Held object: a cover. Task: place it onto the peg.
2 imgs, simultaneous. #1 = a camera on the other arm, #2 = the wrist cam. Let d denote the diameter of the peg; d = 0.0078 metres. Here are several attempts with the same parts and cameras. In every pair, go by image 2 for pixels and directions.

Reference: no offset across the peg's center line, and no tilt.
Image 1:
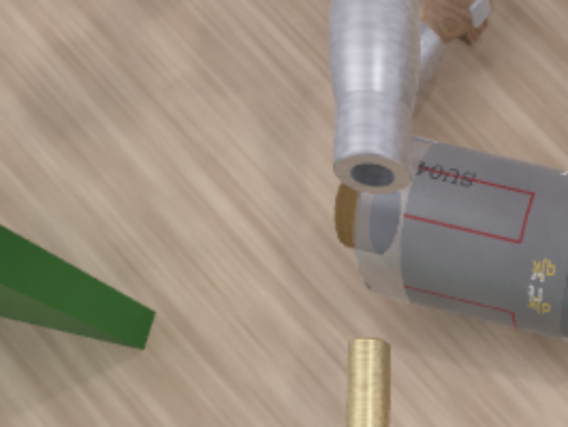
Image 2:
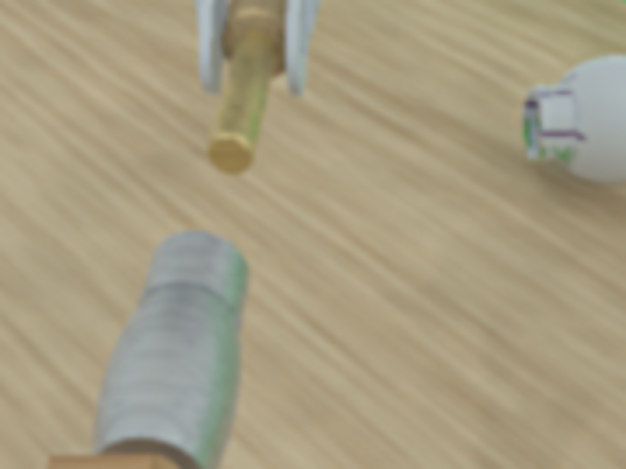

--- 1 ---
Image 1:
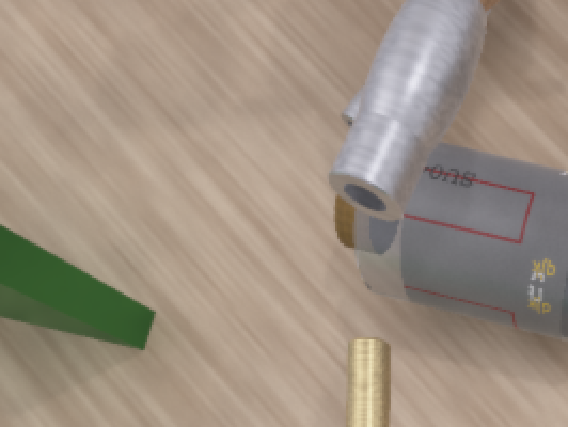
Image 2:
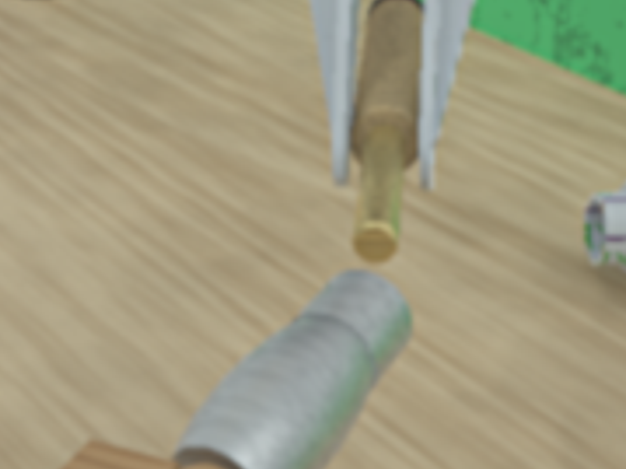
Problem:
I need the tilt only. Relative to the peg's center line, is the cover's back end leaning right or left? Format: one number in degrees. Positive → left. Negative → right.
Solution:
22
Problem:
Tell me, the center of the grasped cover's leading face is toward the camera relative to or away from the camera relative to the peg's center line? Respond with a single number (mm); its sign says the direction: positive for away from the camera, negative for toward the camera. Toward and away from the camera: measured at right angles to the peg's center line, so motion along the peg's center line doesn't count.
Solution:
-3.4
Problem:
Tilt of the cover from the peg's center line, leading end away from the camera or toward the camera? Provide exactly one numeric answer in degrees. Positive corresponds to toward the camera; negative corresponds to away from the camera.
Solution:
4
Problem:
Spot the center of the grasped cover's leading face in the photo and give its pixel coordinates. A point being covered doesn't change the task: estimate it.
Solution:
(368, 313)
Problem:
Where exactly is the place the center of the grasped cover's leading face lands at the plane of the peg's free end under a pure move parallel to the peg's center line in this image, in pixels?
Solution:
(377, 226)
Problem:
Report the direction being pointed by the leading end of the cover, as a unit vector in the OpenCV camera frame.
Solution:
[0.39, -0.61, 0.69]

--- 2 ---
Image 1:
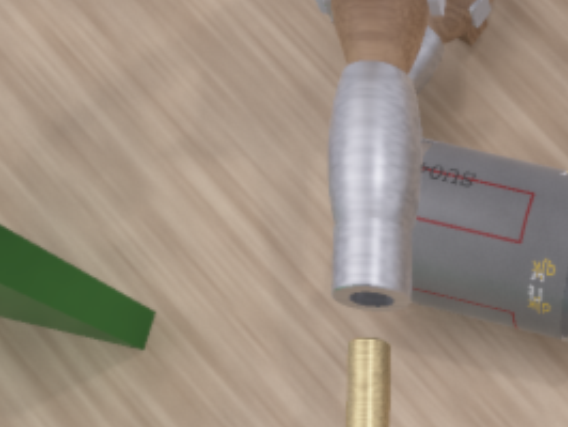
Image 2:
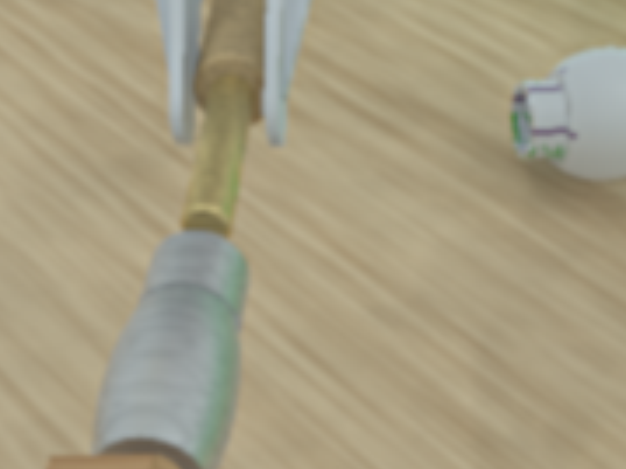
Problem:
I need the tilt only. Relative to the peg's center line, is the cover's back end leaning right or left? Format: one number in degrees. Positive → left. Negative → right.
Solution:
2
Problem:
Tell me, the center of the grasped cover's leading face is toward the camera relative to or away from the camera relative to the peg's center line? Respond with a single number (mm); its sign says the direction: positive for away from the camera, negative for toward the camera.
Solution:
1.3
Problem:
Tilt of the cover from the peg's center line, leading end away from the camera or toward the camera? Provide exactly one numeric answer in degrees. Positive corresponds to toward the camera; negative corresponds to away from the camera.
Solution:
-2
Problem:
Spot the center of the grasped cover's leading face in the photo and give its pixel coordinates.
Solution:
(201, 272)
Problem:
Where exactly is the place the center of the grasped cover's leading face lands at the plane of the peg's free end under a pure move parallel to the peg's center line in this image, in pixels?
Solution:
(208, 236)
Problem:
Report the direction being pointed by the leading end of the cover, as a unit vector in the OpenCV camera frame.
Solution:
[0.01, -0.72, 0.70]

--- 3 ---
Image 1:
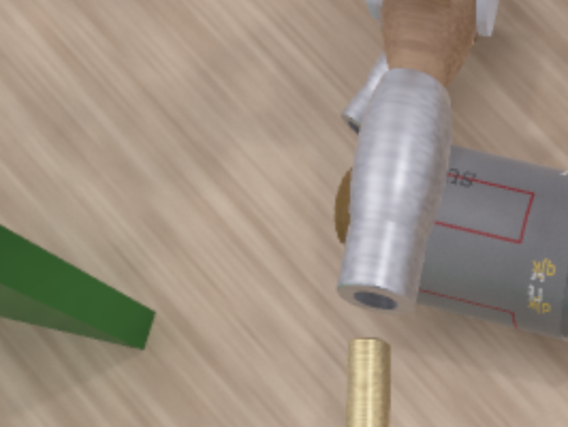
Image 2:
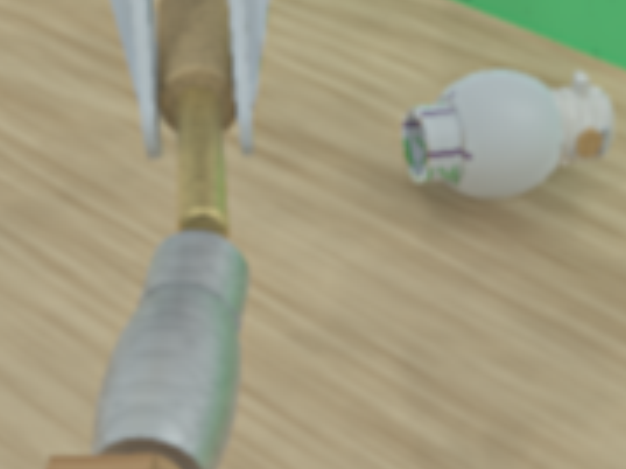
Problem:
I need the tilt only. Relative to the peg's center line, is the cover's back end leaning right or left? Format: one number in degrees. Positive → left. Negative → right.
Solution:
9
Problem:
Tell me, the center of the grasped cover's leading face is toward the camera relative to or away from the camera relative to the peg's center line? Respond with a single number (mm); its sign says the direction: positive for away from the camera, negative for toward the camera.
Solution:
1.3
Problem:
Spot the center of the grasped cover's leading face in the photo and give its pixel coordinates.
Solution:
(201, 272)
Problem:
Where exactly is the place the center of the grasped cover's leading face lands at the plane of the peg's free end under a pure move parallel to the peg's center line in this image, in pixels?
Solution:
(199, 239)
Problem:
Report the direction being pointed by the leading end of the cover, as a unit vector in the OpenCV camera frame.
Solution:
[0.01, -0.72, 0.70]

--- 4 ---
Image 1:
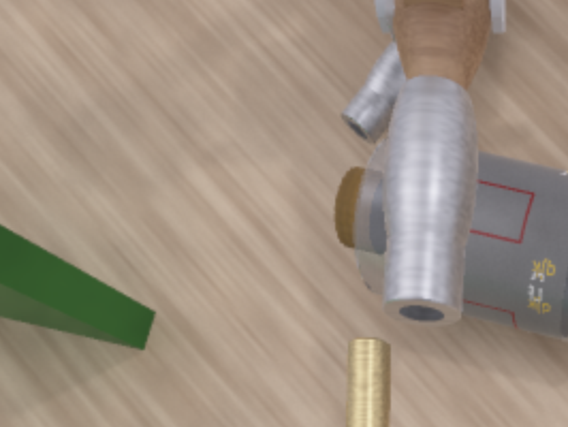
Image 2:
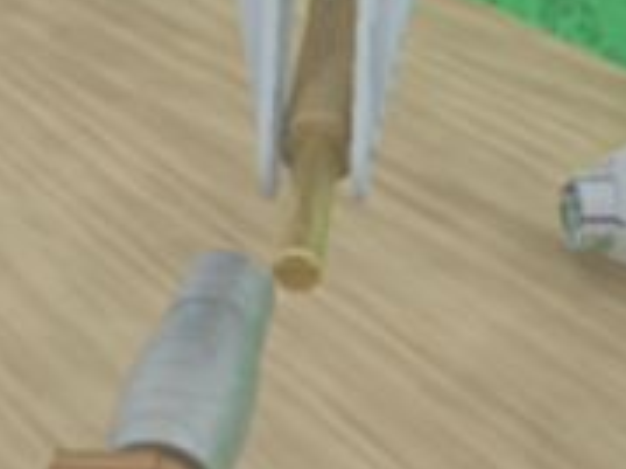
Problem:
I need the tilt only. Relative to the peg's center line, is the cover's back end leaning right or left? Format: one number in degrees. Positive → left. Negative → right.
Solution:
3
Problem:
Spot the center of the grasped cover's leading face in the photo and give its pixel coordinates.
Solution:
(228, 291)
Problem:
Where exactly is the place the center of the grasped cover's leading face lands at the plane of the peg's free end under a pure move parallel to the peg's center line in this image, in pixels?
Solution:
(233, 271)
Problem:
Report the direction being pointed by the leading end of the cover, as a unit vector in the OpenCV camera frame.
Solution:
[0.07, -0.67, 0.74]
